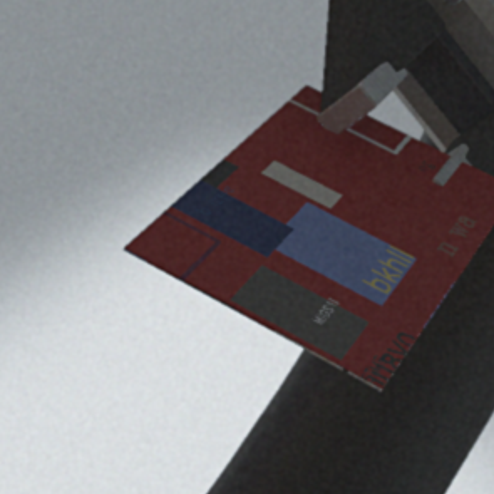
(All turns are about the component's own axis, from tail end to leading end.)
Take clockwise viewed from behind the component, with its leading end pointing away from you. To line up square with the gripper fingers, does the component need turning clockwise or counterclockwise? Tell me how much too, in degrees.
Counterclockwise, 28°

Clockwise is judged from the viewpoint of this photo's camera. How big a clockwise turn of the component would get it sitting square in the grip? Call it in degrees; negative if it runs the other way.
28

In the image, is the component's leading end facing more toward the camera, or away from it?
Toward

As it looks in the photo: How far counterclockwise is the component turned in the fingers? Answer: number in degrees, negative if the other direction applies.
28
